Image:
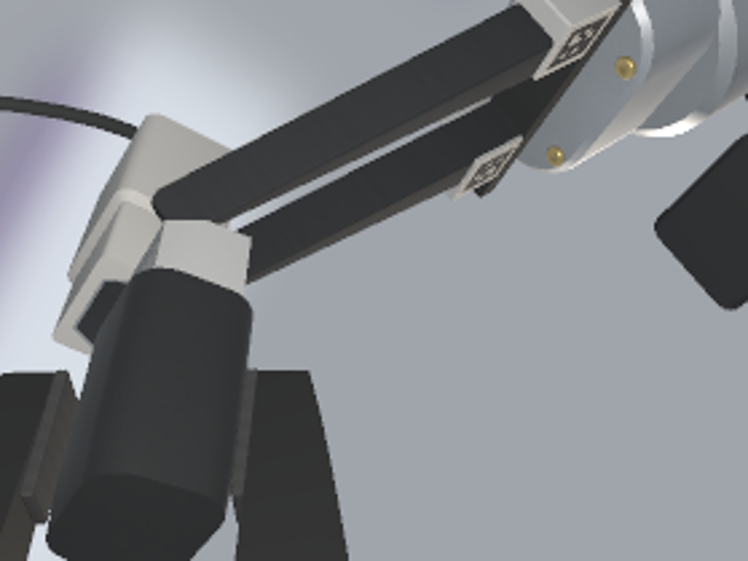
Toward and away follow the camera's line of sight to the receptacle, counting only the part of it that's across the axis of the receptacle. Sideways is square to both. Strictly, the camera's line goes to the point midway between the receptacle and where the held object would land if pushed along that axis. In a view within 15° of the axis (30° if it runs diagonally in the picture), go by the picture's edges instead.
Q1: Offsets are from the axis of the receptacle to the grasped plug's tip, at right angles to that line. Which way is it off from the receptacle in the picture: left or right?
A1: Right
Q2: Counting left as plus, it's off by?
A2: -6.2 mm
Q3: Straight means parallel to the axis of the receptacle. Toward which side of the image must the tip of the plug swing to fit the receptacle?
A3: Right
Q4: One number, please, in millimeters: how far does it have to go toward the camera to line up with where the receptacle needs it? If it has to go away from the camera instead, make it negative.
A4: -24.3 mm
